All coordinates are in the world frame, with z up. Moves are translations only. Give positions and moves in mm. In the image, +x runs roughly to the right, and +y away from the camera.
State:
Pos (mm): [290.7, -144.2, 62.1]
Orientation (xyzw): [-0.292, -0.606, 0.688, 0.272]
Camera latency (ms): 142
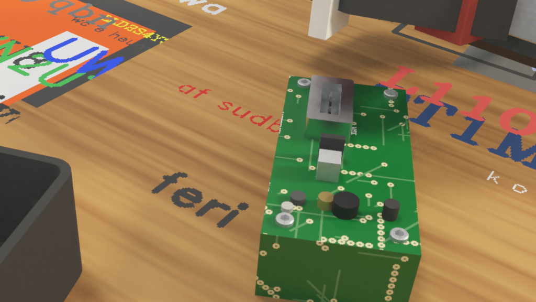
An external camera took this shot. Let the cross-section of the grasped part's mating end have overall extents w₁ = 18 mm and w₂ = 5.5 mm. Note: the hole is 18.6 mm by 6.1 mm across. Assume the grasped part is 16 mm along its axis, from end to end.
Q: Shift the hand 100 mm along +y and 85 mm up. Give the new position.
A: [290.7, -44.2, 147.1]
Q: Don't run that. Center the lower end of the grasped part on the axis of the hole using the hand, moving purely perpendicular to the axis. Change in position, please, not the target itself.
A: [3.0, -4.6, 0.0]
